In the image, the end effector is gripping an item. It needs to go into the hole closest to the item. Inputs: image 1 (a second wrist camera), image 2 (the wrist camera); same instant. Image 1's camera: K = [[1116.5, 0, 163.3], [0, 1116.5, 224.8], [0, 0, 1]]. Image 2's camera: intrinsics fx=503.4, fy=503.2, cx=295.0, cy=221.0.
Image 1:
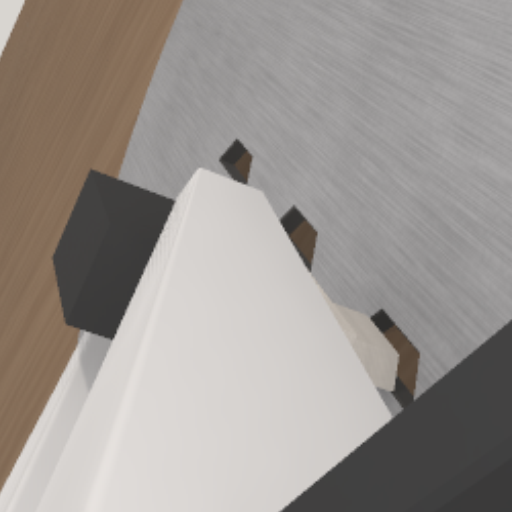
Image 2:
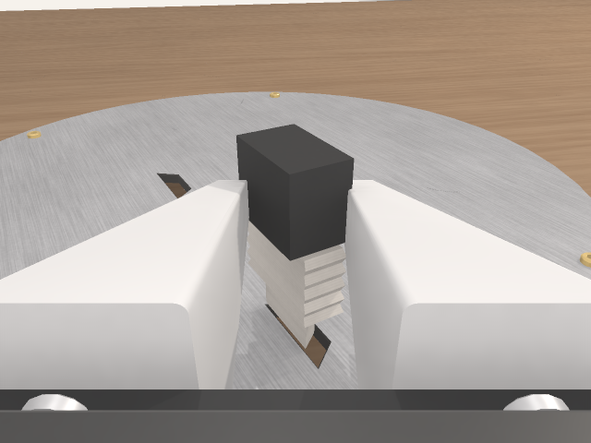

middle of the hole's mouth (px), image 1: [388, 351]
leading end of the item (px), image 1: [376, 347]
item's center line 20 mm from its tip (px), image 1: [215, 290]
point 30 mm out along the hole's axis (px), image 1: [136, 262]
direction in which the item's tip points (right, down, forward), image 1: [0.90, 0.33, 0.28]
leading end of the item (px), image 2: [292, 322]
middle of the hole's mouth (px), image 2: [302, 328]
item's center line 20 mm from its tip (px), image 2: [292, 232]
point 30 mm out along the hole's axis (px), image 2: [303, 184]
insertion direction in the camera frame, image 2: [0.00, 0.86, 0.50]
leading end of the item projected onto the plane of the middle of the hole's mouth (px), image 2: [292, 322]
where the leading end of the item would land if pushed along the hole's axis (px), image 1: [378, 347]
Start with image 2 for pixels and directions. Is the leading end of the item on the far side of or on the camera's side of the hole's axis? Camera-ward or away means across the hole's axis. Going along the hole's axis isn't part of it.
far side
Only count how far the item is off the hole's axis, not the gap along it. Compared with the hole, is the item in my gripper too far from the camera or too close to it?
It's too far from the camera.
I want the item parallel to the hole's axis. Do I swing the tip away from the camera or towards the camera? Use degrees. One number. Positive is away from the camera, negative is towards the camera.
0
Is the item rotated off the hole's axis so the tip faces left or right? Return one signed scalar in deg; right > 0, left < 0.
0
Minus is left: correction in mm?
1.8 mm
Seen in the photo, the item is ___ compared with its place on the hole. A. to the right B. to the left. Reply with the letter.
B
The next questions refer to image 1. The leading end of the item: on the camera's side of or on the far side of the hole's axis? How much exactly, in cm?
0.25 cm to the far side
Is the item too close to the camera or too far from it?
Too far
